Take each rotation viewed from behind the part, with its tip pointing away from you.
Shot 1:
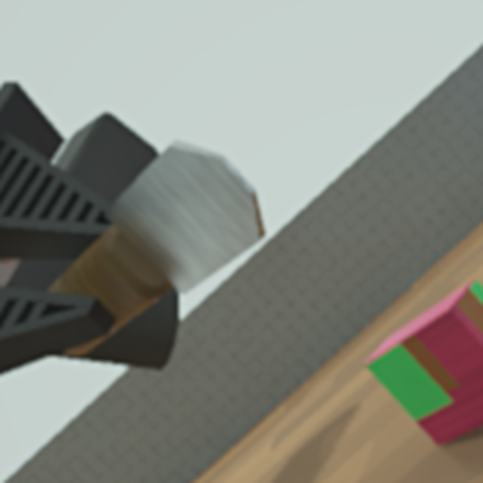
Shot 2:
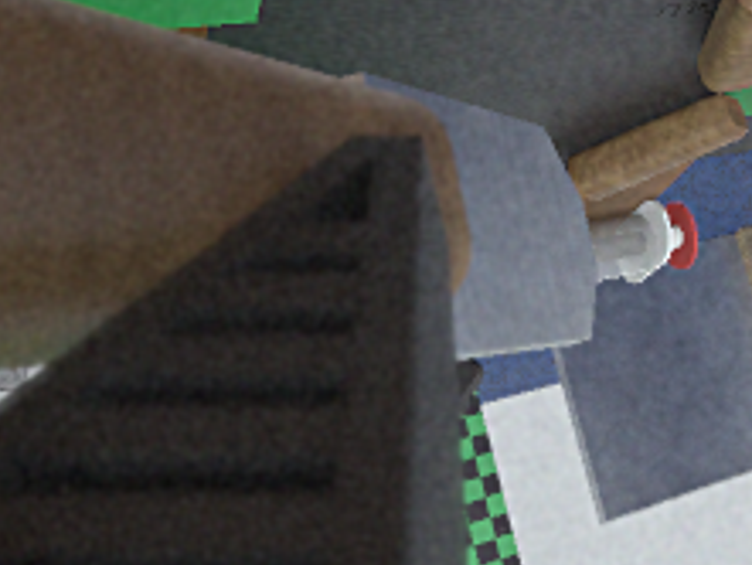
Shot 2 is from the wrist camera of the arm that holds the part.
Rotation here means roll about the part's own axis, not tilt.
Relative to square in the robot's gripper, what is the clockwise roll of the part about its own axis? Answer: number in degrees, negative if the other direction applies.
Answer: -16
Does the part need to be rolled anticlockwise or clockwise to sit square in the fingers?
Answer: clockwise
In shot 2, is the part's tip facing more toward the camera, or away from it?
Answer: away
